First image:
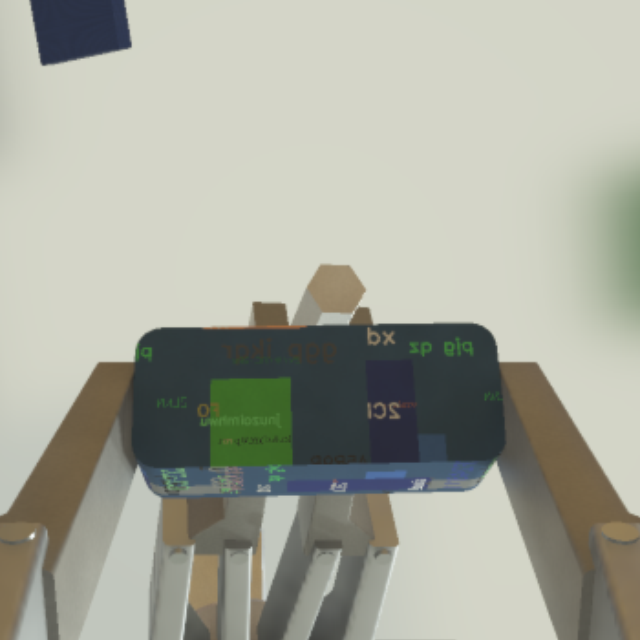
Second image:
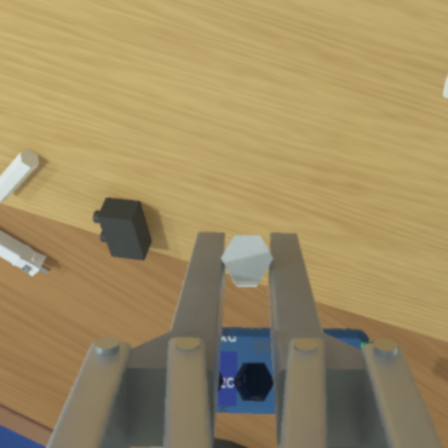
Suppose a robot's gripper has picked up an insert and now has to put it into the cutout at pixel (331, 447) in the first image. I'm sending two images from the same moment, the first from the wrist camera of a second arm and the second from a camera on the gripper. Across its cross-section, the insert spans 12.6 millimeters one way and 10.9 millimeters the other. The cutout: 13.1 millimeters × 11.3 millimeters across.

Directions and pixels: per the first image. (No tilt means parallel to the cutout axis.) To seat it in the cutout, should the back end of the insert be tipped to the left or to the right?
right
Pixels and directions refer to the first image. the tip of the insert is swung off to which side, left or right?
right
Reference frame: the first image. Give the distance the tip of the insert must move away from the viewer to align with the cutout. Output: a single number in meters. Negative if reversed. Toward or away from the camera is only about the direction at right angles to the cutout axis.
-0.0339
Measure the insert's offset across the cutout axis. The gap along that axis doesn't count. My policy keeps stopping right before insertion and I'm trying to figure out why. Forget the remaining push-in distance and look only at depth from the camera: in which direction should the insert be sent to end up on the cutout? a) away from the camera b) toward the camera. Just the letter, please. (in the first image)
b
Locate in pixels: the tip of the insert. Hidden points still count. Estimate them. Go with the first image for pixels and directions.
(336, 288)
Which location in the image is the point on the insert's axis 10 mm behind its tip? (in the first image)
(327, 308)
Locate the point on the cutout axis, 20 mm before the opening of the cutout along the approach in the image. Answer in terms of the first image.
(327, 474)
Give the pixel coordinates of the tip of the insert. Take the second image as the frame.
(246, 268)
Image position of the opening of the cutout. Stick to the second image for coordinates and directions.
(253, 381)
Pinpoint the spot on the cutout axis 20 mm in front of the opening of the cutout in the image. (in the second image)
(243, 388)
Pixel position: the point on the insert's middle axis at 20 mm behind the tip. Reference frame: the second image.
(246, 265)
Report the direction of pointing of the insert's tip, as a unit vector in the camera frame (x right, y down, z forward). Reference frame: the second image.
[-0.02, 0.14, 0.99]
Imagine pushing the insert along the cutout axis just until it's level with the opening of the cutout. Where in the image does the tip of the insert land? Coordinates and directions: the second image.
(247, 269)
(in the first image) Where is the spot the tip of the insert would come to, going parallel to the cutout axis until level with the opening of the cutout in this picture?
(336, 286)
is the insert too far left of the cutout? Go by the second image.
yes
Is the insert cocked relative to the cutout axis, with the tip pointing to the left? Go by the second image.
yes
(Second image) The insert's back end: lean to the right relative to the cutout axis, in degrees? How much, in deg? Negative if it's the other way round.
9
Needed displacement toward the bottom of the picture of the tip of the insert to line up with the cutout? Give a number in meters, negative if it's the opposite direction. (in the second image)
0.0340
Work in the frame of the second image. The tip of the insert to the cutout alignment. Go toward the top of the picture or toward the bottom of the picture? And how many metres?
0.0340 m down
